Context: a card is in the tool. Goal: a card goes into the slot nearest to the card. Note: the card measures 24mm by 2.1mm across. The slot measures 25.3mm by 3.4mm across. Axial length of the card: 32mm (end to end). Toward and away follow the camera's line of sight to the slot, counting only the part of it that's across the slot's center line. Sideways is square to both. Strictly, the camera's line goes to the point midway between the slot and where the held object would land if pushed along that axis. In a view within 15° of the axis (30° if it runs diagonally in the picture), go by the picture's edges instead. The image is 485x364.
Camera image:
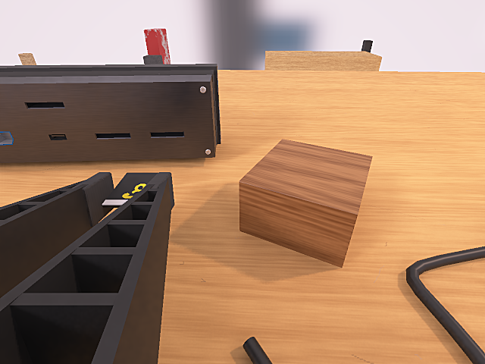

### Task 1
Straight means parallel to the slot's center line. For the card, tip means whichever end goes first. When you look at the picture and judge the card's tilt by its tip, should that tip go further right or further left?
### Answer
The tip should go further left.
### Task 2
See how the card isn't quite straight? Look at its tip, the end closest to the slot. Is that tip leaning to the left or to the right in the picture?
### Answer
Right
